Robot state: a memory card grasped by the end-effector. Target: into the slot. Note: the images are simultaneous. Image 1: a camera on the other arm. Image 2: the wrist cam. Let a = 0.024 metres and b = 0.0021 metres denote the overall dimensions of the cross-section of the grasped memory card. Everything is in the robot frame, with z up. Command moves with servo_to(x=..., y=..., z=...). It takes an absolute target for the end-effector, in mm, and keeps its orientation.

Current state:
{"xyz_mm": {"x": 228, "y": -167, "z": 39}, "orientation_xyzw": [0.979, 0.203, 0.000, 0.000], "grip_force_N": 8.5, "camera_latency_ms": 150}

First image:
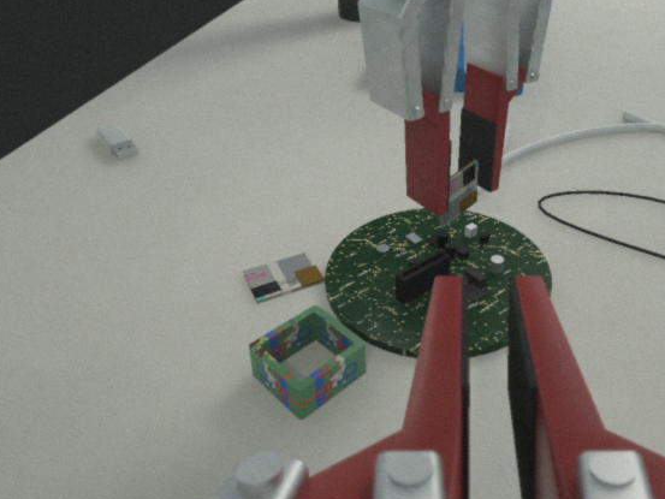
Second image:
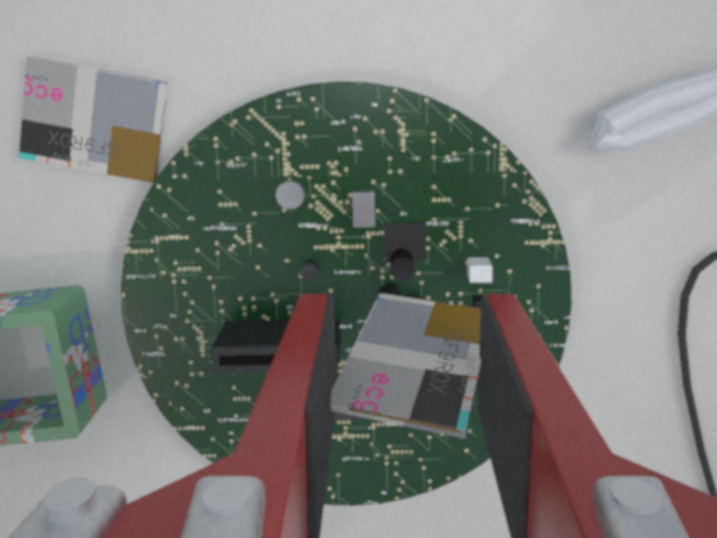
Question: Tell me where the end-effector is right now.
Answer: {"x": 228, "y": -167, "z": 39}
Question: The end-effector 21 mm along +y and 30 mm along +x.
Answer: servo_to(x=258, y=-146, z=39)
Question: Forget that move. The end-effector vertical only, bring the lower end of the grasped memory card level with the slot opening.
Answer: servo_to(x=228, y=-167, z=34)
